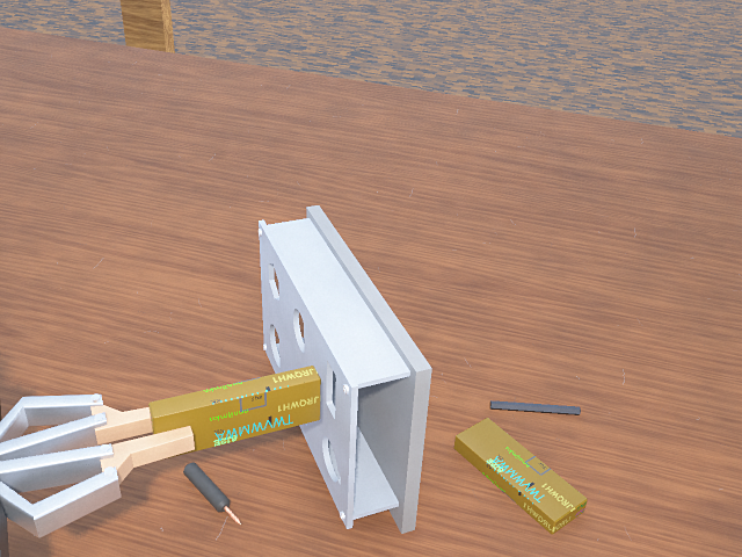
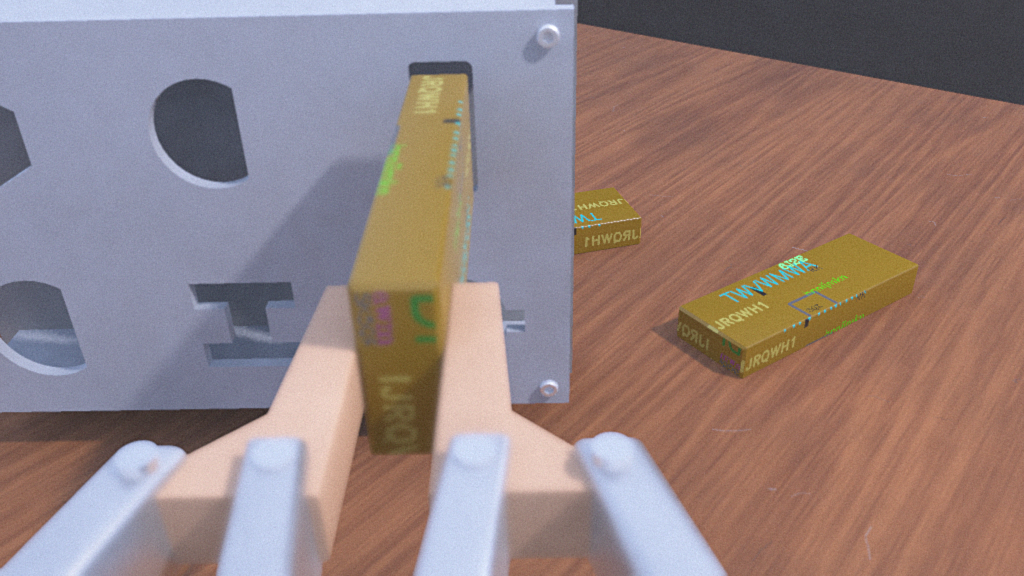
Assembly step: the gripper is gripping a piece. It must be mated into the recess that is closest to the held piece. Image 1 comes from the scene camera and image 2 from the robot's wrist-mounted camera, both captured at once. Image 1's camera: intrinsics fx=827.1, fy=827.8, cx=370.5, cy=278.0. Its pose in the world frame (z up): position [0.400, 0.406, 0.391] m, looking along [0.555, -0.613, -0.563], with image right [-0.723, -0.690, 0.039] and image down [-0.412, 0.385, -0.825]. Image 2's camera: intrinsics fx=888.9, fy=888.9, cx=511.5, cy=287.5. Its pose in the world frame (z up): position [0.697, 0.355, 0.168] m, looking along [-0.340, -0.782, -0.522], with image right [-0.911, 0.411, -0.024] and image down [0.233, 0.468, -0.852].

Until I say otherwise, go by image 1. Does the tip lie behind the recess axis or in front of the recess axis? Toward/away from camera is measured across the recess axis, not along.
in front
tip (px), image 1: [317, 392]
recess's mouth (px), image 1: [331, 390]
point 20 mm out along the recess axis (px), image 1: [294, 398]
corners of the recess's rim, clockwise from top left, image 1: [326, 359], [336, 375], [335, 420], [326, 403]
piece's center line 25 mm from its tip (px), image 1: [271, 403]
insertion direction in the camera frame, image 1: [0.93, -0.18, 0.33]
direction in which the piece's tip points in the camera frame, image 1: [0.93, -0.18, 0.33]
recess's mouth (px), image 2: [443, 130]
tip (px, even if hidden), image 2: [443, 139]
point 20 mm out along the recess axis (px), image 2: [437, 166]
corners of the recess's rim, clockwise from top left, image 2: [406, 62], [472, 60], [478, 193], [417, 194]
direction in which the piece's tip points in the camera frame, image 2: [0.00, -0.52, 0.85]
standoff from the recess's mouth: 7.7 mm
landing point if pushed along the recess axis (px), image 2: [445, 126]
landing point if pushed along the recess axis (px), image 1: [331, 389]
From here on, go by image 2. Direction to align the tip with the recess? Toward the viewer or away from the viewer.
away
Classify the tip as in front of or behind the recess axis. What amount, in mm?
1.1 mm in front
